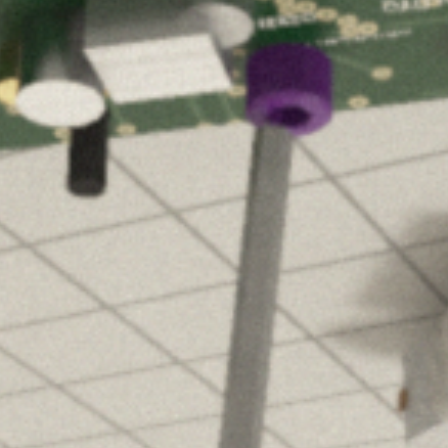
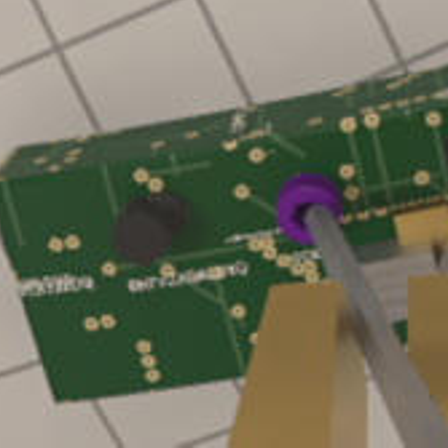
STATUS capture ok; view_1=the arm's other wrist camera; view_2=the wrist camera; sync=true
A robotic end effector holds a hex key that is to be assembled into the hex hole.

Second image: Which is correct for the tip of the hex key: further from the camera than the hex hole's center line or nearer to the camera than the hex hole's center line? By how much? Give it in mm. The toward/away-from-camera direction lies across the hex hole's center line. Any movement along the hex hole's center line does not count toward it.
0 mm

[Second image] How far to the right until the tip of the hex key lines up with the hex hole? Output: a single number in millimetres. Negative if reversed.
-1

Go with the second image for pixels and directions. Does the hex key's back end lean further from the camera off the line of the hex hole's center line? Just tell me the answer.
No

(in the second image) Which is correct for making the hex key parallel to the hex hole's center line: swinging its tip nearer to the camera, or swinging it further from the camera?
Nearer

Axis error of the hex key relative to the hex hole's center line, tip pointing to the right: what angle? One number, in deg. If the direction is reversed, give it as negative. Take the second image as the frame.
-6

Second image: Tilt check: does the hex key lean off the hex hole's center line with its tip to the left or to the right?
Left
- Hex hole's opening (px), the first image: x=289, y=117
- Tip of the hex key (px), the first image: x=274, y=131
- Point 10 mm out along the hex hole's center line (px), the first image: x=289, y=215
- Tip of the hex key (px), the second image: x=318, y=217
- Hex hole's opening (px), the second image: x=308, y=216
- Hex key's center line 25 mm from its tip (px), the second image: x=342, y=266
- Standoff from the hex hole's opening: 1 mm
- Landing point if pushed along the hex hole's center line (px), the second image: x=319, y=214
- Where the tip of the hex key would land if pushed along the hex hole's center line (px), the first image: x=274, y=119
